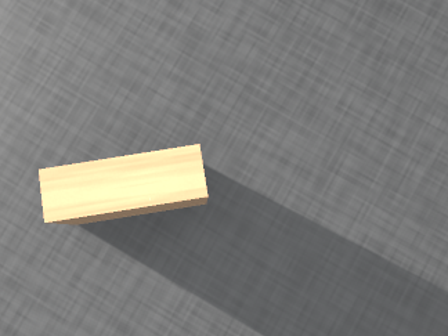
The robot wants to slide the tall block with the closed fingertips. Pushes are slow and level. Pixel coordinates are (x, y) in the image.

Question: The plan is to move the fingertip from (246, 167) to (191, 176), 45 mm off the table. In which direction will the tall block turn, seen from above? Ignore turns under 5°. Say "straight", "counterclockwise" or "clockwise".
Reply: straight
